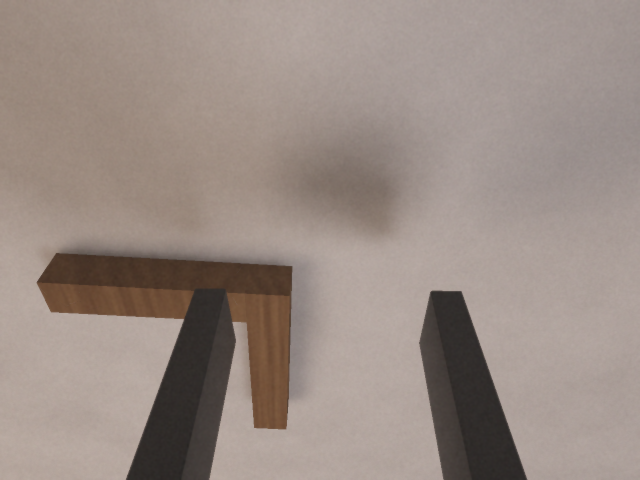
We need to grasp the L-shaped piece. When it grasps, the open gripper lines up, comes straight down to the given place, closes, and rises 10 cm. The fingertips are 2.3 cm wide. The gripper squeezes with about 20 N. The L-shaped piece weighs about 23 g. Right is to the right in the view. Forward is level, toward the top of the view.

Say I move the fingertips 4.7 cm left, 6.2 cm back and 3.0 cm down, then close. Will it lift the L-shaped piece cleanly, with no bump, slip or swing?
No

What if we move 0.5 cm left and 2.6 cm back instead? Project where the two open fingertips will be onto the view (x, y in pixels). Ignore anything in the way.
[226, 370] and [396, 372]

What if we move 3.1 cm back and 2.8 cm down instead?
[254, 312] and [399, 314]
